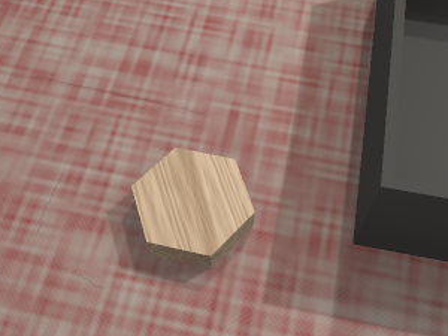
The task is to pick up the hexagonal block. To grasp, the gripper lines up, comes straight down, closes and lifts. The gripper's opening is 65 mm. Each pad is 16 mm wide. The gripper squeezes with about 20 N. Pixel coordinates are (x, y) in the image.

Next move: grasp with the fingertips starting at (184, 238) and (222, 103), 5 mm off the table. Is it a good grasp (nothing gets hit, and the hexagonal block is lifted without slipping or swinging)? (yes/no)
no
